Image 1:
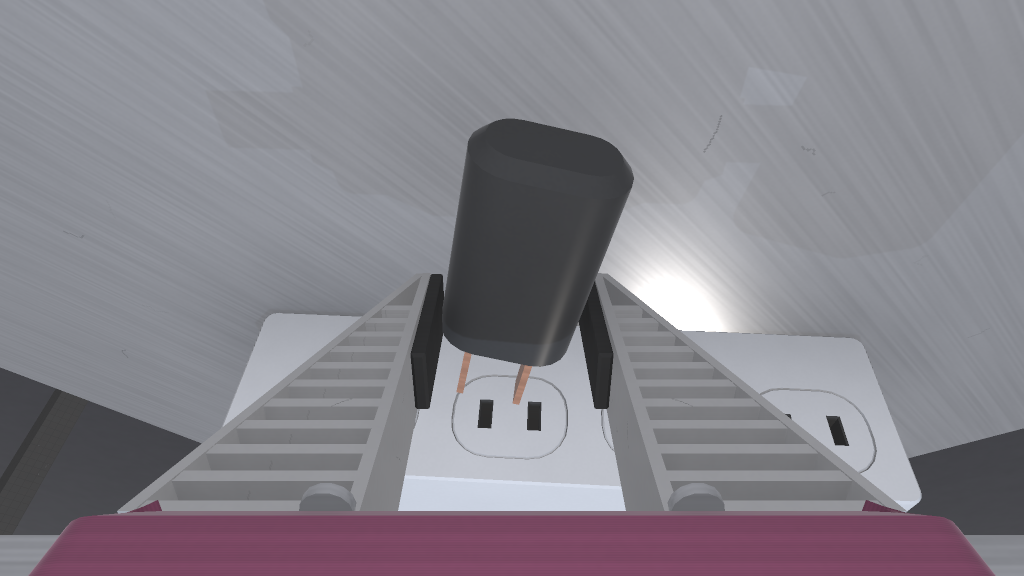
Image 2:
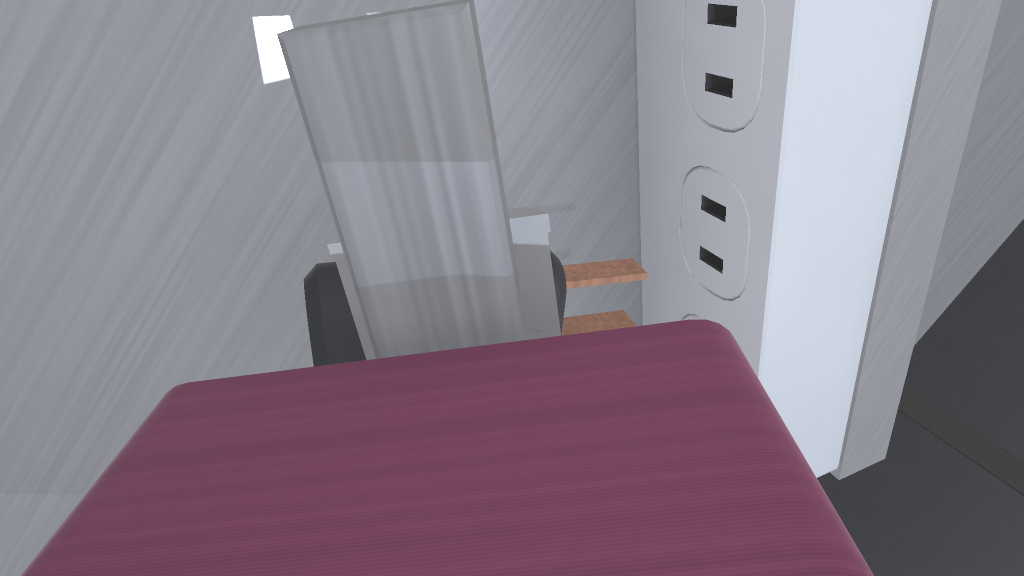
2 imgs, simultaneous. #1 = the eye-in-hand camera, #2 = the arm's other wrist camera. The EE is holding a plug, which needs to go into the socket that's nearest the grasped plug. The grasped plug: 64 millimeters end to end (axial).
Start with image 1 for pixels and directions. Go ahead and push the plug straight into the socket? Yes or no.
No. Swing the plug's rear end 10 degrees left and 3 degrees toward the camera, pivoting on its tip. Roll it 4 degrees counterclockwise, as seen from its rear end. Move the plug 4.8 mm right and 6.3 mm away from the camera. Then guide it straight in.

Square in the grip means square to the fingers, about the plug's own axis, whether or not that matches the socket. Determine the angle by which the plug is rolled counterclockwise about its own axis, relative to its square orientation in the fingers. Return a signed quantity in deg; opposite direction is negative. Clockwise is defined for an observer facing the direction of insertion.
-7

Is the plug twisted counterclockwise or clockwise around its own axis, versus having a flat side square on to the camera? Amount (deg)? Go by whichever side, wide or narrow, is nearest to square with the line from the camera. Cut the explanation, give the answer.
counterclockwise, 5 degrees
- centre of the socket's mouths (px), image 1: (509, 414)
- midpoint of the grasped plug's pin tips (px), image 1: (489, 387)
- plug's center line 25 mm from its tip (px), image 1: (509, 315)
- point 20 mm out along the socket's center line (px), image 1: (510, 372)
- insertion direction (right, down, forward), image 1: [0.00, 0.65, 0.76]
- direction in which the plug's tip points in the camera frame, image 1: [-0.18, 0.68, 0.71]
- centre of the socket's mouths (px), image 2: (712, 234)
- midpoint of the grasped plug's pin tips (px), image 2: (635, 295)
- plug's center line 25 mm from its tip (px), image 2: (521, 309)
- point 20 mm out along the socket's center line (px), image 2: (633, 259)
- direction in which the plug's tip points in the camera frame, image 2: [0.95, -0.11, 0.29]
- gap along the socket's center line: 23.7 mm
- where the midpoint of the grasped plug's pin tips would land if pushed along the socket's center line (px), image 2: (730, 263)
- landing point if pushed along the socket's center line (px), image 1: (491, 437)

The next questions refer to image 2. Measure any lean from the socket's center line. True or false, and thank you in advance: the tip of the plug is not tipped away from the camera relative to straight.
False

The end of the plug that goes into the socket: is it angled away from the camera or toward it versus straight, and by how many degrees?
Away from the camera, 3°
